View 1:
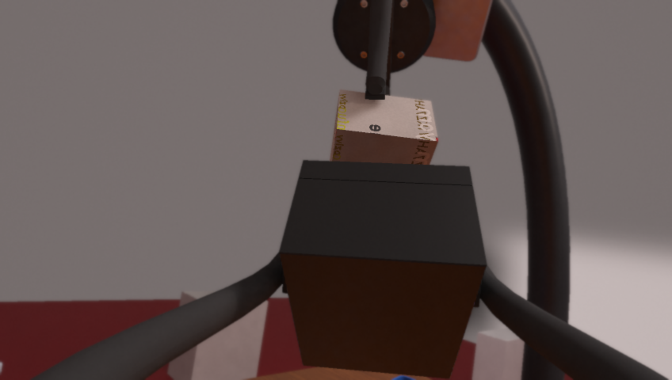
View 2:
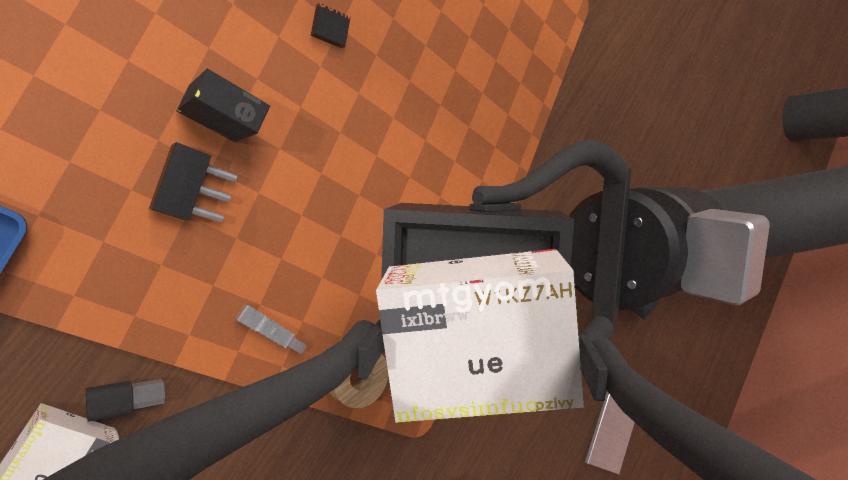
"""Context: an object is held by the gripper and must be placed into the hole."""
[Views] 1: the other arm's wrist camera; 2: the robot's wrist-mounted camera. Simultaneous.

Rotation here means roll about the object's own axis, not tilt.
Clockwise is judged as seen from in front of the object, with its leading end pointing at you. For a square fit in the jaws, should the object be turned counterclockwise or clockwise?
counterclockwise
